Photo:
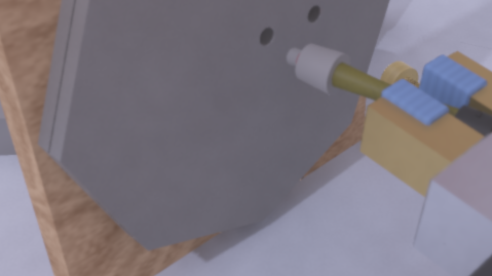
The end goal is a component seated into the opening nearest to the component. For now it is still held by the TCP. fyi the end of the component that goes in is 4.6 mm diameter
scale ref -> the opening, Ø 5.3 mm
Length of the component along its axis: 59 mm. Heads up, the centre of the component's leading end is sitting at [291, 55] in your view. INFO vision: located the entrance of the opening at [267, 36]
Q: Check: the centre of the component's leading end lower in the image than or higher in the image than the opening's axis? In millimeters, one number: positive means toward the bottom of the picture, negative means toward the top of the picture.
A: 1.5

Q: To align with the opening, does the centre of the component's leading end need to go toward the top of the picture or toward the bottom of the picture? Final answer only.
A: up

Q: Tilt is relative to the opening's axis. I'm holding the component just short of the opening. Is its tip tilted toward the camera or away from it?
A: Toward the camera.

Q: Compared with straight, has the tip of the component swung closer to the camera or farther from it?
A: closer

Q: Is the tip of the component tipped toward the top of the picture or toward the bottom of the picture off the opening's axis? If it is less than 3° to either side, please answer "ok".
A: down

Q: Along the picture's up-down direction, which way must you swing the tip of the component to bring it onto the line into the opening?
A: Upward

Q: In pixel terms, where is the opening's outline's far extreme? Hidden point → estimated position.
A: [272, 39]

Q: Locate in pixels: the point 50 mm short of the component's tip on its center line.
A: [458, 122]

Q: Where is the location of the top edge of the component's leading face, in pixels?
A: [294, 48]

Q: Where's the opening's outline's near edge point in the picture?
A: [261, 33]

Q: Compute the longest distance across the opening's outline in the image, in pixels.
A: 19 px

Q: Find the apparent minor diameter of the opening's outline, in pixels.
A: 13 px

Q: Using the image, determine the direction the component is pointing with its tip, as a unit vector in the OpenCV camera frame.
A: [-0.86, -0.37, 0.34]

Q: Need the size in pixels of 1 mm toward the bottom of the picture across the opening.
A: 3.7

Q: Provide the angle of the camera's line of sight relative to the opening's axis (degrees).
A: 50°

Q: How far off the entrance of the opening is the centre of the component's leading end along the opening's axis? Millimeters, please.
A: 10.1 mm

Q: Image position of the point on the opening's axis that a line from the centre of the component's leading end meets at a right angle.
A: [293, 50]

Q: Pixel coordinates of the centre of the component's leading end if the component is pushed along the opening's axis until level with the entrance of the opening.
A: [265, 41]
